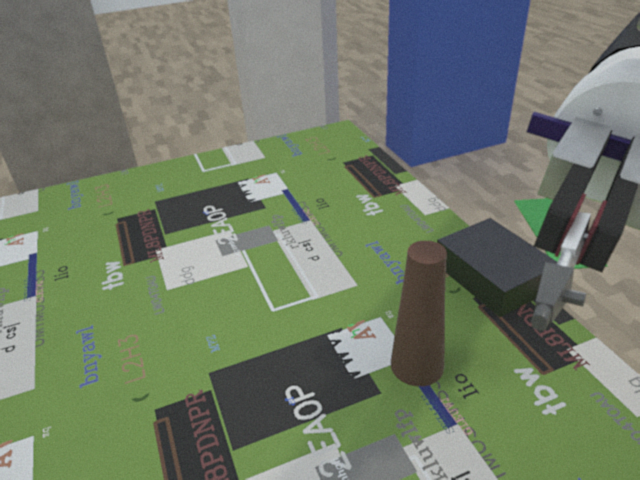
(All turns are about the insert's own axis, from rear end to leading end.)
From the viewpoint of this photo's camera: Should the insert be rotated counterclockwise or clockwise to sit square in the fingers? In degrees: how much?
clockwise, 13°
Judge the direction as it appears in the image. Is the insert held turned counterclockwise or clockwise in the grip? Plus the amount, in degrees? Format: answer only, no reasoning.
counterclockwise, 13°
